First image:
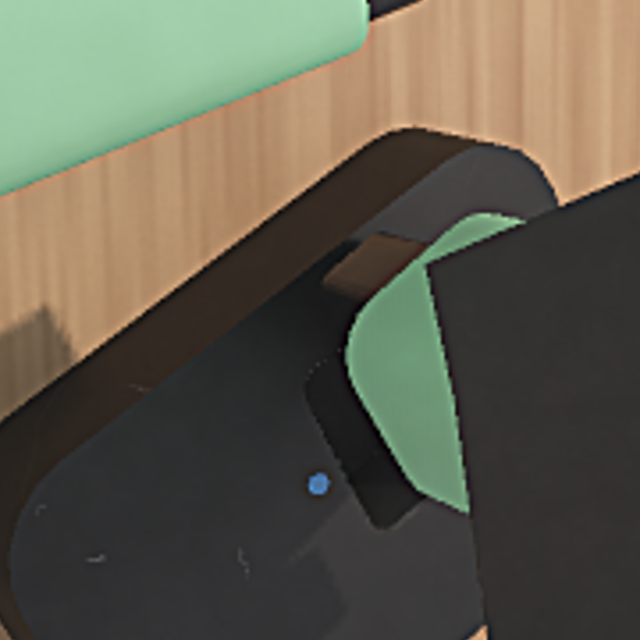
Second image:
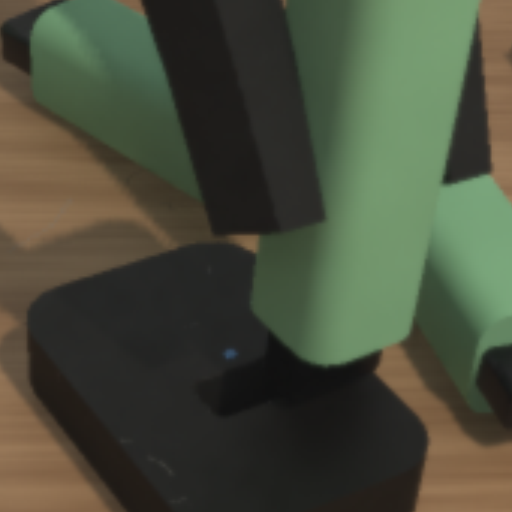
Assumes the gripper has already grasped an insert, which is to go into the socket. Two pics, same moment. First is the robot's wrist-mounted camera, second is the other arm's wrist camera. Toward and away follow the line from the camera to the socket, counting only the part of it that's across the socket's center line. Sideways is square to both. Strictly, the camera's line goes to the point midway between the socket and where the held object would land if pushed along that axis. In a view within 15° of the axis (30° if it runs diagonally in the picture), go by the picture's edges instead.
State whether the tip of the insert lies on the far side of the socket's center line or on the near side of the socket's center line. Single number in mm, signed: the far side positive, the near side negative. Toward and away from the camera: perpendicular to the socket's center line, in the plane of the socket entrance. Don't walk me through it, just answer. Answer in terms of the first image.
-5.1
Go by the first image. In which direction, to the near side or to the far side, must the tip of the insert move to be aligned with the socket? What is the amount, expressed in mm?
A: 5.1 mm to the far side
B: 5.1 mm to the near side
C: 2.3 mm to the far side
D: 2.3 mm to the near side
A
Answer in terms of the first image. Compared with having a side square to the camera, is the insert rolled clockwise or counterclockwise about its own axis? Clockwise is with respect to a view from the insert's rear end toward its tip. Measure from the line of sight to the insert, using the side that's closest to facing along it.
clockwise
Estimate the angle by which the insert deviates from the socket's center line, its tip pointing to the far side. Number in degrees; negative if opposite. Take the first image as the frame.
+2
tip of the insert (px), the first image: (390, 331)
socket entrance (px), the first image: (377, 433)
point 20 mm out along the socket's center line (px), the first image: (511, 496)
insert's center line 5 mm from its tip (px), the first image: (422, 341)
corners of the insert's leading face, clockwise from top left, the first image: (315, 284), (379, 228), (461, 375), (401, 431)
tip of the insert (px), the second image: (321, 371)
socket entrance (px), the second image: (255, 382)
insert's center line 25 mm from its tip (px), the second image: (342, 242)
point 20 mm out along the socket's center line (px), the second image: (263, 282)
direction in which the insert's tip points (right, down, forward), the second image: [-0.08, 0.66, 0.74]
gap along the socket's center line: 2.3 mm
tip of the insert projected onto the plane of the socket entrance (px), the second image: (320, 382)
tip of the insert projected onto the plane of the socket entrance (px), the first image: (376, 325)
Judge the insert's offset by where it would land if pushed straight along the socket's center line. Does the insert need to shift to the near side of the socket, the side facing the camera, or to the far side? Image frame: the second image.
near
